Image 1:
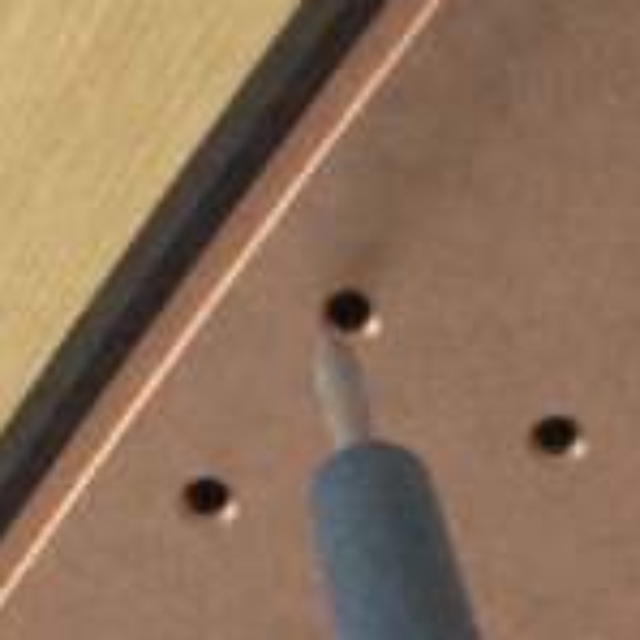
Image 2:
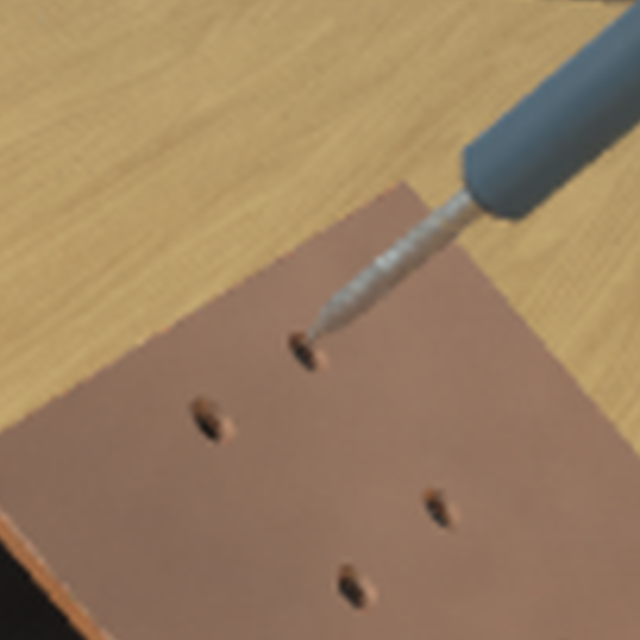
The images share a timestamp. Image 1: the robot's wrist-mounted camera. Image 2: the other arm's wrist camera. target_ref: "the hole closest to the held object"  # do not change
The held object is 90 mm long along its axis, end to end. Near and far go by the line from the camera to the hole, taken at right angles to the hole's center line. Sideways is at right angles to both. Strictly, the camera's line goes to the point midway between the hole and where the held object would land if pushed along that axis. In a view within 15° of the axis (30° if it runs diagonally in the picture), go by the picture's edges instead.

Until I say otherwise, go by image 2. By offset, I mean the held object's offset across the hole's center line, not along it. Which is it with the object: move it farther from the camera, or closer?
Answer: Move it farther from the camera, 1.8 mm.
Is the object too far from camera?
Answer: No
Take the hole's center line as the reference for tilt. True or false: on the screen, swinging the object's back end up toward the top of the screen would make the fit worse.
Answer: False
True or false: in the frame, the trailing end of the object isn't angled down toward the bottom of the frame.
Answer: False
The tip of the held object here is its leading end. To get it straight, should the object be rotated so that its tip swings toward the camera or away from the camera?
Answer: Away from the camera
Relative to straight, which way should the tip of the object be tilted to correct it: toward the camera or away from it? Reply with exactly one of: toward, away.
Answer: away
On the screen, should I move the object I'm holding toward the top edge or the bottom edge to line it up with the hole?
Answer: bottom
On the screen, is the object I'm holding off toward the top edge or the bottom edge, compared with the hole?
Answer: top
